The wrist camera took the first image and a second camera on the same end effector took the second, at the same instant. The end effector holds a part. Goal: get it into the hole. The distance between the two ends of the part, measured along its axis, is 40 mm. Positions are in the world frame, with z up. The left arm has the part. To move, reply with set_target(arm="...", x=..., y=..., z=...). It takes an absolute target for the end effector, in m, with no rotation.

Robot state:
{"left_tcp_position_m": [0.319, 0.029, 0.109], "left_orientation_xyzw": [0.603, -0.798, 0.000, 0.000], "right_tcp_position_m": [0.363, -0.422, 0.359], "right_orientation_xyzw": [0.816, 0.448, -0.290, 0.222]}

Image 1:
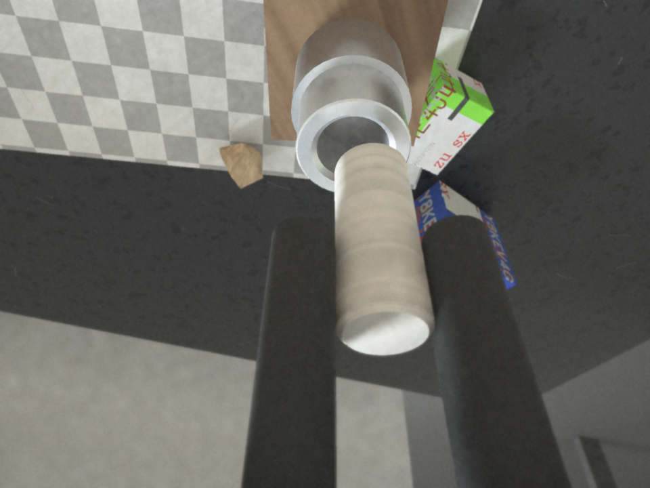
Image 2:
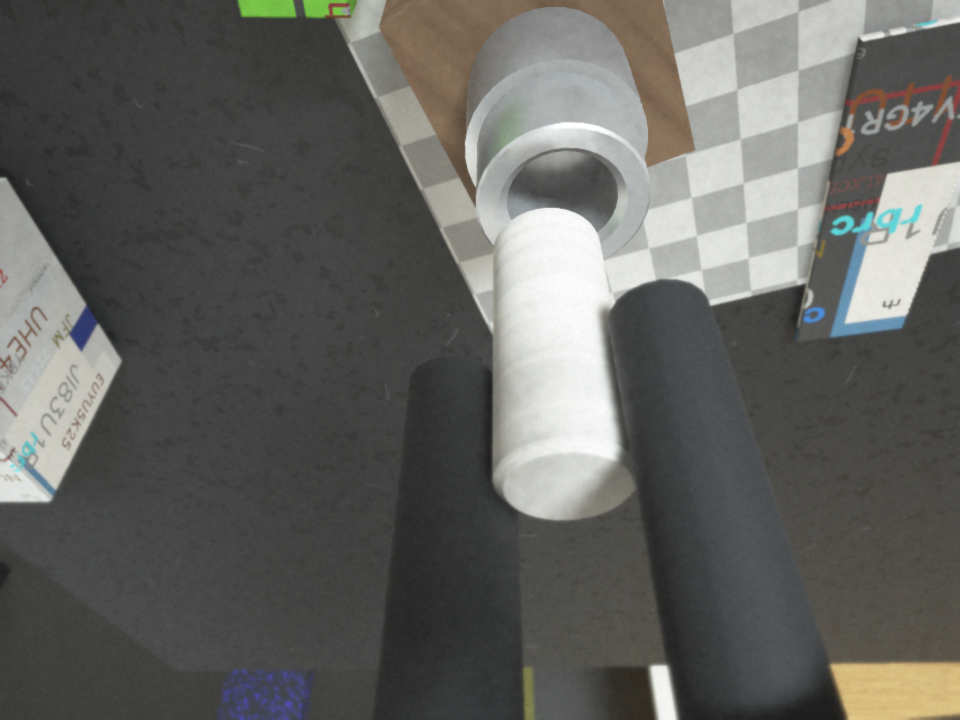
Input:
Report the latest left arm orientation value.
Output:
[0.603, -0.798, 0.000, 0.000]

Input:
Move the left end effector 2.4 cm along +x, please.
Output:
set_target(arm="left", x=0.343, y=0.029, z=0.109)

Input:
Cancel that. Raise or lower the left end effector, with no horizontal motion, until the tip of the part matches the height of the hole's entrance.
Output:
set_target(arm="left", x=0.319, y=0.029, z=0.102)
